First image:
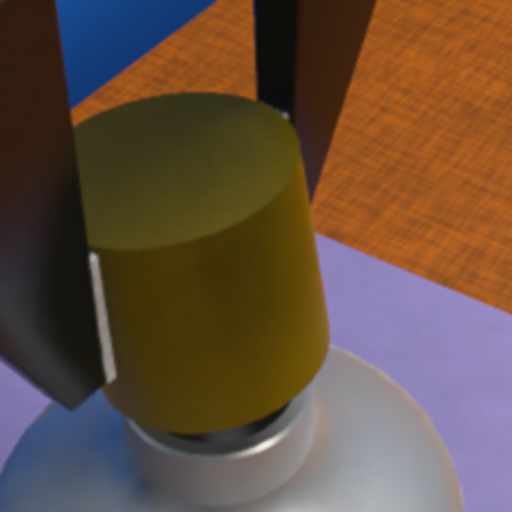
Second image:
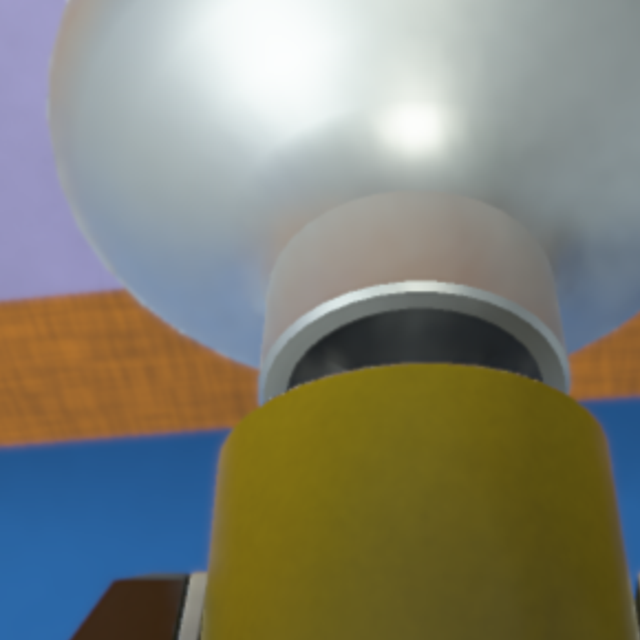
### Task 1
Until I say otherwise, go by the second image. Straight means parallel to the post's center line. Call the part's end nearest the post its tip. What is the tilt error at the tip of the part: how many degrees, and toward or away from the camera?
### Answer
10° toward the camera
